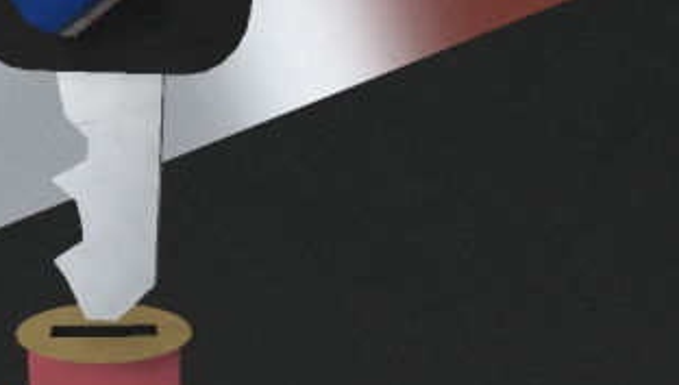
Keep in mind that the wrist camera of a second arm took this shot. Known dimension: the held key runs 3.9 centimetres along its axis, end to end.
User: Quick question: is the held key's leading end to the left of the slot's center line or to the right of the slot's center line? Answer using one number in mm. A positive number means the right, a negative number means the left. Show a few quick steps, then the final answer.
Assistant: Leading end at [103, 316], slot at [104, 331]
Gap along the axis ≈ 1.2 mm
Pushed straight in, it lands at [103, 331]
Its miss has a component of 0.1 px to the left
Scale that way ≈ 12.23 px/mm
Offset = 0.1 / 12.23 = 0.0 mm
Answer: 0.0
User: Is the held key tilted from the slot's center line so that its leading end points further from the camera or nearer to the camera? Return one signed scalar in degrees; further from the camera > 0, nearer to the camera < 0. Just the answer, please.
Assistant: -6
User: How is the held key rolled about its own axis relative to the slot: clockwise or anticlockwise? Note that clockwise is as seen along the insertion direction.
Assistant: clockwise
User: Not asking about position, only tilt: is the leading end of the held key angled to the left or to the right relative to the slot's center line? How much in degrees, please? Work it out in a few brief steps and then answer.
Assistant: Leading end at [103, 316]
20 mm back along its center line: [108, 46]
If it were straight, that would be at [98, 47]
The difference has a component of 9.7 px to the right
At about 13.78 px/mm, that's 9.7 / 13.78 = 0.7 mm
Its back end leans asin(0.7 / 20) = 2° that way, so its leading end points to the left
Answer: 2 deg left
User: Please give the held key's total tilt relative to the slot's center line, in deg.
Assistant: 7
